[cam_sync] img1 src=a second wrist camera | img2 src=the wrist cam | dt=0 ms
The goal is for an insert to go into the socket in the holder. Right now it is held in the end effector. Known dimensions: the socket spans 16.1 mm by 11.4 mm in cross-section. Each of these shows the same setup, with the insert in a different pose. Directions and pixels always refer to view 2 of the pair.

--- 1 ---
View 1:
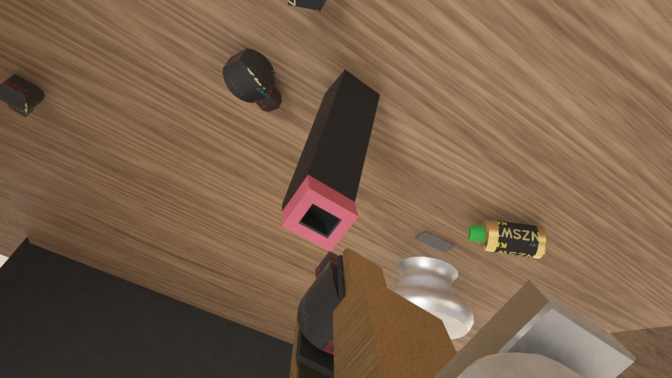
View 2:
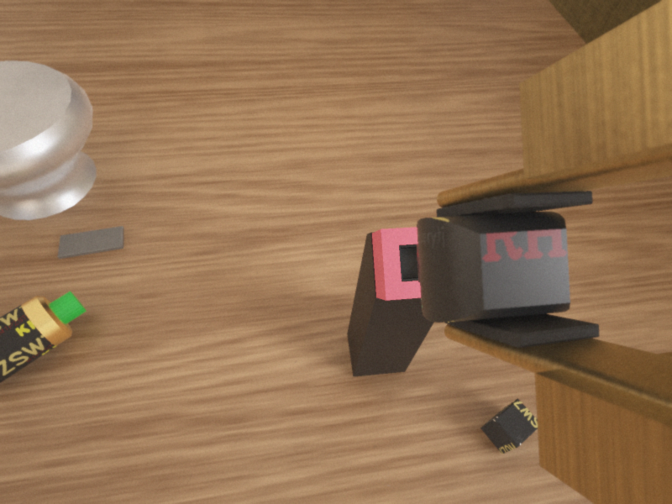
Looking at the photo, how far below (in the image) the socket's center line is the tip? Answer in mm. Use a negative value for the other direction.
+0.1

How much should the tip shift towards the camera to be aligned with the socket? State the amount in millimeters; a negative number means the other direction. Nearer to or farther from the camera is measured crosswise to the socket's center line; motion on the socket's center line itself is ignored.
-5.7
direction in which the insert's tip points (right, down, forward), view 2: [-0.11, -0.01, 0.99]

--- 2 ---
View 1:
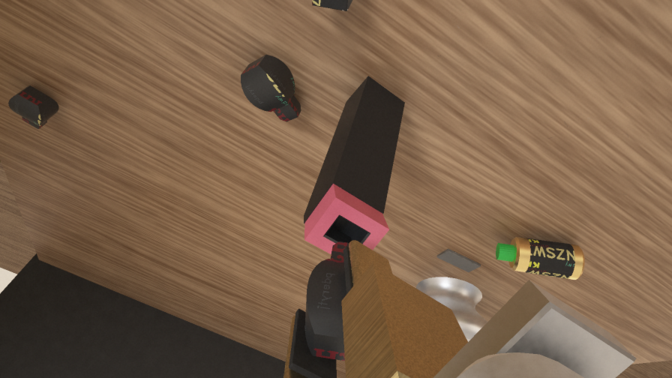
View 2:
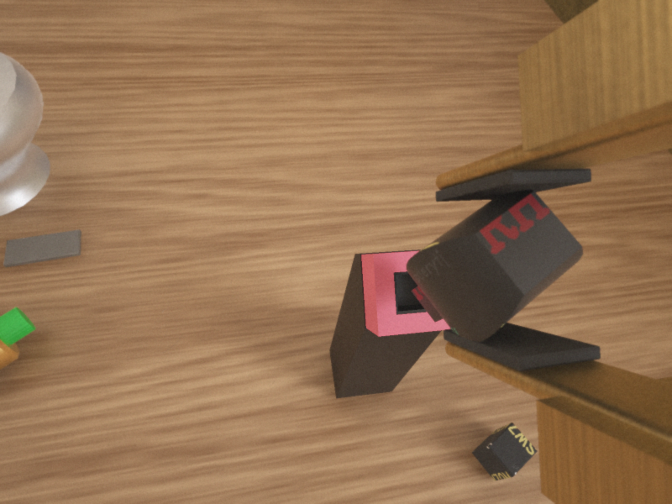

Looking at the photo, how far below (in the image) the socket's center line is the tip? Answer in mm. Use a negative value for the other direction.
+0.1

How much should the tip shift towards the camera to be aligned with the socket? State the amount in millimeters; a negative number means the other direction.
-0.3
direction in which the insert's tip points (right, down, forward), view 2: [-0.16, 0.32, 0.93]

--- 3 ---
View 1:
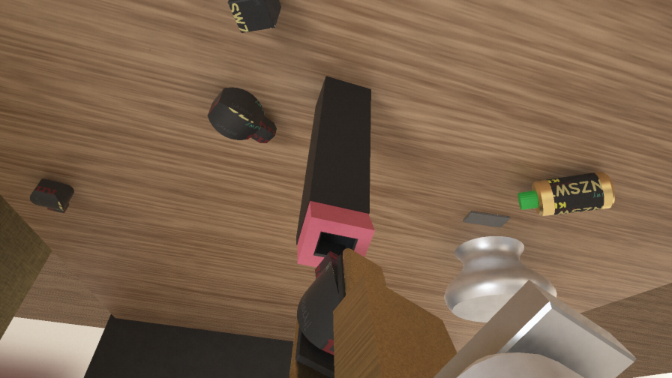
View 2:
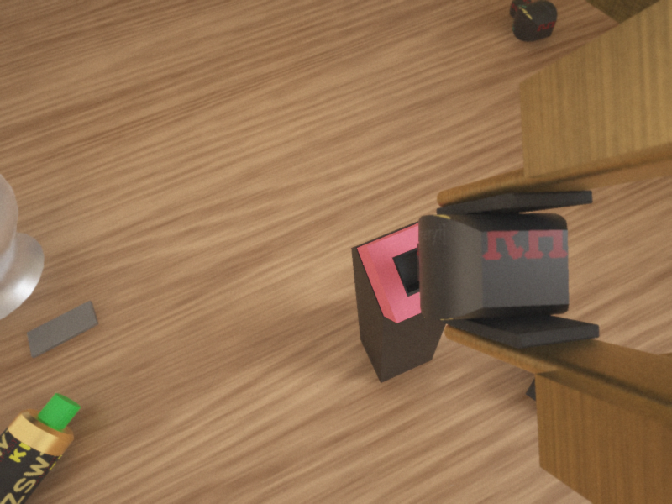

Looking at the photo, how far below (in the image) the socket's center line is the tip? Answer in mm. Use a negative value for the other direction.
-1.8

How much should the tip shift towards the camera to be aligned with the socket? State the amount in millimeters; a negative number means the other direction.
+0.1

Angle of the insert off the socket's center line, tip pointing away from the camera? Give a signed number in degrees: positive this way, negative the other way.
+1
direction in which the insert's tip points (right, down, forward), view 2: [-0.11, -0.01, 0.99]
